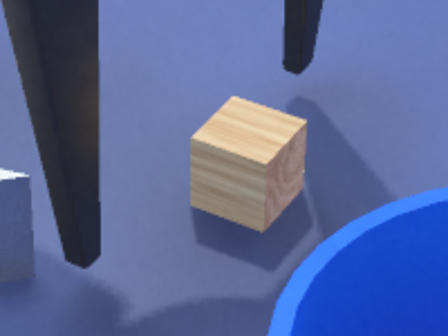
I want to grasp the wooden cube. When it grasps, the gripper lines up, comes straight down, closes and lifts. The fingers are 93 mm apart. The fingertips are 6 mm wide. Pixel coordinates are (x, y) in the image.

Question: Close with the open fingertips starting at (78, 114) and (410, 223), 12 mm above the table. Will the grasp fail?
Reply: No
